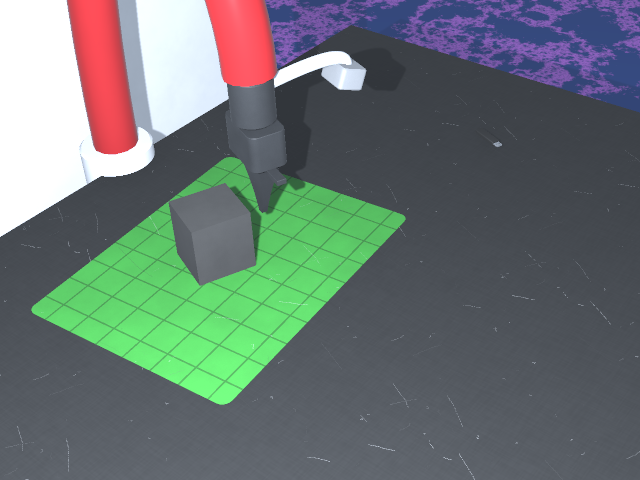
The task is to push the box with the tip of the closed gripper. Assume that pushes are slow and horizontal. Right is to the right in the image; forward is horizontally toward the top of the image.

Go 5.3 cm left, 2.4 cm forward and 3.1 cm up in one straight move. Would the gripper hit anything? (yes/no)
no
